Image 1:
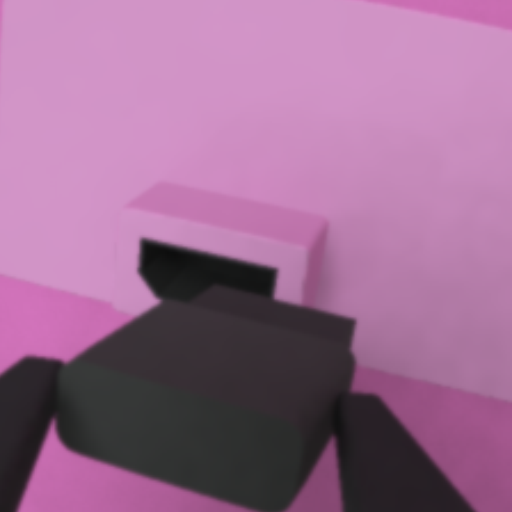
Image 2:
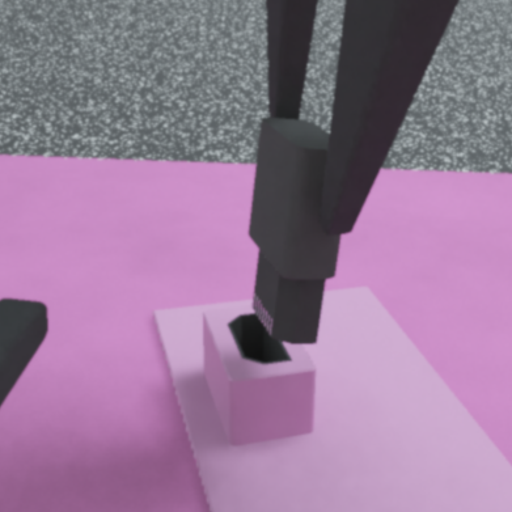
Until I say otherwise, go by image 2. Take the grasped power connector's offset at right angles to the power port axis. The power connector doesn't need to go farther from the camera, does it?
Yes, it does.

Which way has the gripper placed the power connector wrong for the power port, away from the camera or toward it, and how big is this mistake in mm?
Toward the camera, 15.4 mm.

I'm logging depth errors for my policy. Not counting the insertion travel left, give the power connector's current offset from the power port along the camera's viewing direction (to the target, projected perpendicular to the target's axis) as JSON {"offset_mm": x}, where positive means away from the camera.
{"offset_mm": -15.4}

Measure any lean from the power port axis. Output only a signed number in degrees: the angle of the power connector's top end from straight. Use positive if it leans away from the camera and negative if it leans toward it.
5

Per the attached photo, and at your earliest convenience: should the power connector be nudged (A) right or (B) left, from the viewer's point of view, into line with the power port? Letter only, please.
B

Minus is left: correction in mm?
-5.4 mm

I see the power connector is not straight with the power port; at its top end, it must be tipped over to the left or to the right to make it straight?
It must be tipped to the left.

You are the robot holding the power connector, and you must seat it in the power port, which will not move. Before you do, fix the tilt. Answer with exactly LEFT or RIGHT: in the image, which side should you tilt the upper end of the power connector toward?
LEFT
